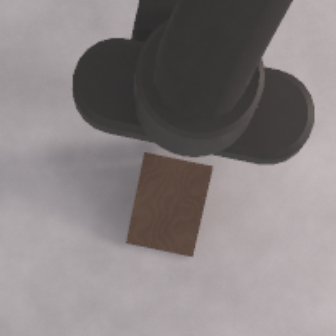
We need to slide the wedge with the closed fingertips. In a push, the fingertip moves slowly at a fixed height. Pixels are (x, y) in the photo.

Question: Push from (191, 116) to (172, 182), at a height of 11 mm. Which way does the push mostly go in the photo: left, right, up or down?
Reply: down

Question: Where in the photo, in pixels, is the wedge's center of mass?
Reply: (170, 194)

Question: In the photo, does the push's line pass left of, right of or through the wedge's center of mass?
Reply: Through it

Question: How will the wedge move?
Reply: It slides along with almost no turn.
